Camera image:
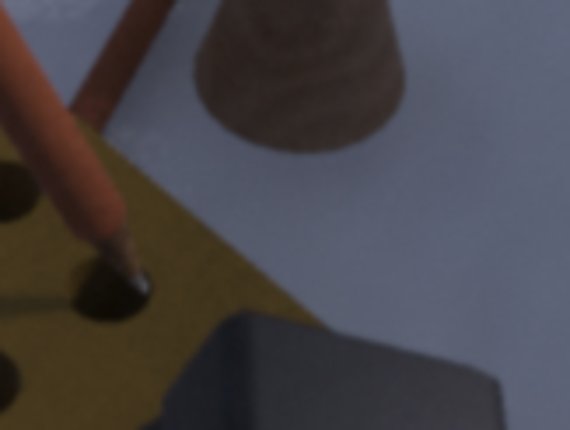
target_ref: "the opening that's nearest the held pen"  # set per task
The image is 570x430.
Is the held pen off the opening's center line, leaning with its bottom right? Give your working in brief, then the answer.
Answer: Bottom at (144, 289)
30 mm back along its center line: (53, 147)
If it were straight, that would be at (145, 130)
The difference has a component of 92.7 px left
At about 8.62 px/mm, that's 92.7 / 8.62 = 10.8 mm
Its tail end leans asin(10.8 / 30) = 21° that way, so its bottom points right
Answer: Yes
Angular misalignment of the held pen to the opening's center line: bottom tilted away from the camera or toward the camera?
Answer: Away
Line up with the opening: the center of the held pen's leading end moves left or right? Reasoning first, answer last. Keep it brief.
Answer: Bottom at (144, 289), opening at (108, 288)
Gap along the axis ≈ 1.9 mm
Pushed straight in, it lands at (144, 298)
Its miss has a component of 35.7 px right
Scale that way ≈ 7.64 px/mm
Offset = 35.7 / 7.64 = 4.7 mm
Answer: Left
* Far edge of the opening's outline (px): (108, 254)
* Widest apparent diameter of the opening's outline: 88 px
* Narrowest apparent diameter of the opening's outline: 69 px
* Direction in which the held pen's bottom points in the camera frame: [0.35, 0.49, 0.80]
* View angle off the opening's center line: 38°
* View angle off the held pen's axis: 41°
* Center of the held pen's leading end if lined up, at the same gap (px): (108, 279)
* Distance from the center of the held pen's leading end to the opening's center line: 5.0 mm
